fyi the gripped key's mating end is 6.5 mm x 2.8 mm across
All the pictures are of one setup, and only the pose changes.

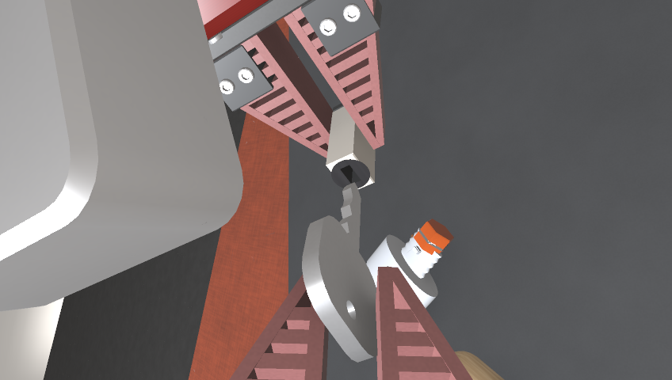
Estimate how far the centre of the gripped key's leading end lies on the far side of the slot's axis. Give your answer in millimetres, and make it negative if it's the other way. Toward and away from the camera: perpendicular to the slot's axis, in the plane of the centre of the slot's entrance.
-5

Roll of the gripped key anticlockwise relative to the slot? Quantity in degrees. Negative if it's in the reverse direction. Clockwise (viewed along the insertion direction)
-3
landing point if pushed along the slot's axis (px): (353, 162)

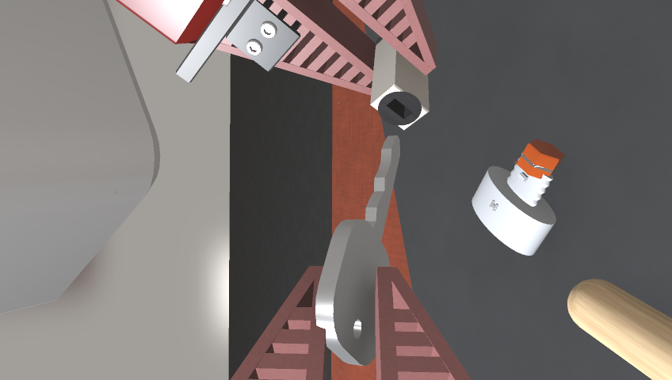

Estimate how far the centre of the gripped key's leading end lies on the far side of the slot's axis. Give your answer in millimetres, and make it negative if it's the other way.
-2

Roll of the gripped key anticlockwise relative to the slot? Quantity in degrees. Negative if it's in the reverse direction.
-29
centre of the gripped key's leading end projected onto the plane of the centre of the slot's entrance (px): (395, 103)

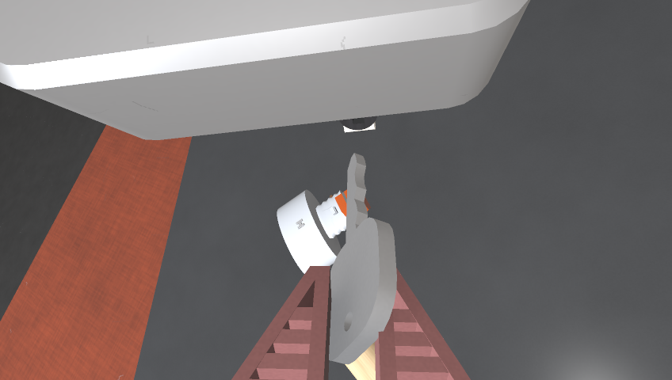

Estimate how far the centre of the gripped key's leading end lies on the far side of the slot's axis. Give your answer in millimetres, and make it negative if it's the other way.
0

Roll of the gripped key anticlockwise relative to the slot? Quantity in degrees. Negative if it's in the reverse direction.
-33
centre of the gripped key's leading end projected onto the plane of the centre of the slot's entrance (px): (357, 113)

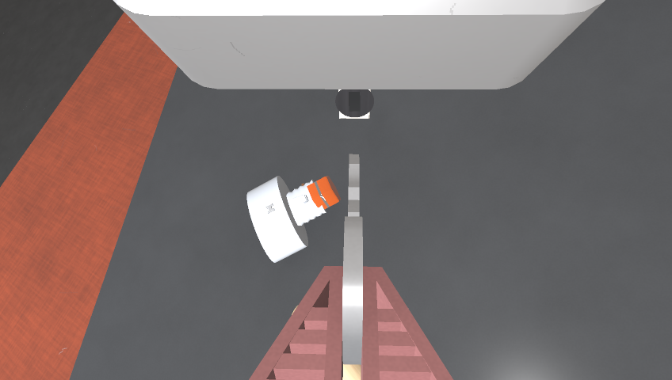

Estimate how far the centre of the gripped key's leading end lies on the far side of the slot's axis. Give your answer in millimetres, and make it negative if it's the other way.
0

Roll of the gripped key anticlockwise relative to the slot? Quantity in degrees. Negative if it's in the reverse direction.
0
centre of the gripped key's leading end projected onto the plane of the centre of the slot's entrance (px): (354, 101)

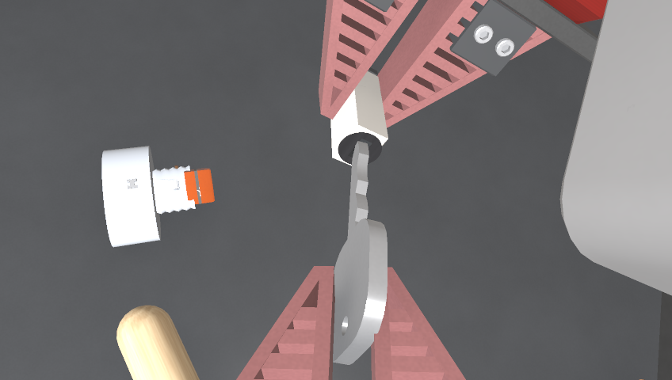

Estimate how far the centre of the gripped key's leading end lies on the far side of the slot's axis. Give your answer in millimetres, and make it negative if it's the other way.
-4

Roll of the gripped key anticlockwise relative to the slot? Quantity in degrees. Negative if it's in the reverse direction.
13
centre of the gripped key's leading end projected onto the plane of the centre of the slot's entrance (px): (360, 138)

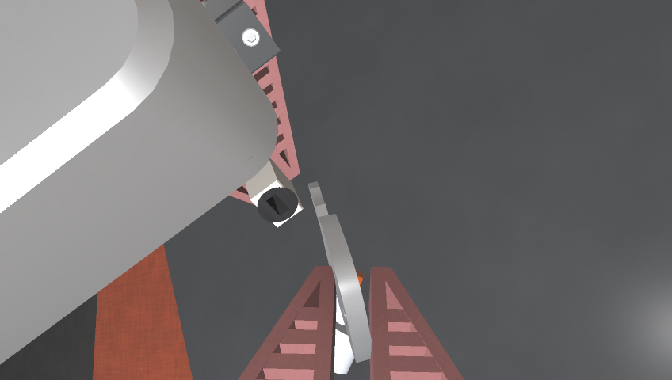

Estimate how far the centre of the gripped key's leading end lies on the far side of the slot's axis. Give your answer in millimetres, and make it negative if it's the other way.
-4

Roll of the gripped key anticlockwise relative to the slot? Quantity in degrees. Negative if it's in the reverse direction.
-23
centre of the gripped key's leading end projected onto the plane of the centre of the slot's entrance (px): (310, 179)

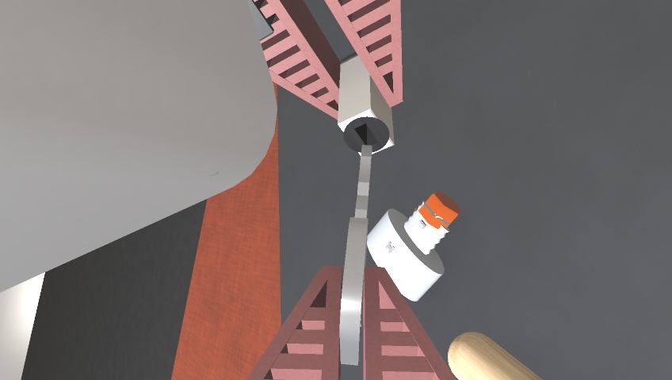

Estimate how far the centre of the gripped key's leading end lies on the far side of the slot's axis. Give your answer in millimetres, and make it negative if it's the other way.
4

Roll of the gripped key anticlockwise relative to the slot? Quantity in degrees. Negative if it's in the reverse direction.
-30
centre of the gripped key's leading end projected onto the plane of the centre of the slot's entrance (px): (367, 145)

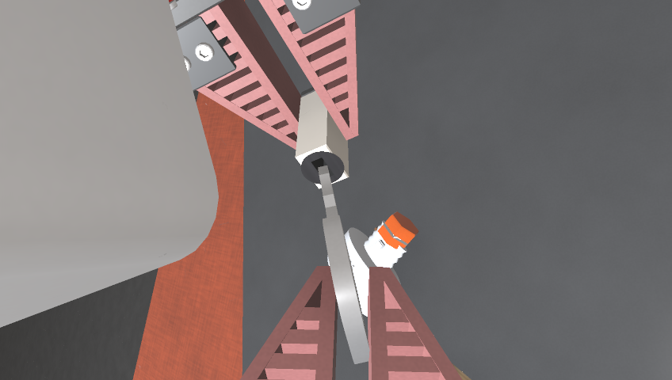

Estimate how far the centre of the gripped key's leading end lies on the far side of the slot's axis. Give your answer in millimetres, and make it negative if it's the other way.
0

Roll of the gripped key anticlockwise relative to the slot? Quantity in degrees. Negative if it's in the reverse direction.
-18
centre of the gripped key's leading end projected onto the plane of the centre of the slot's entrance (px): (323, 168)
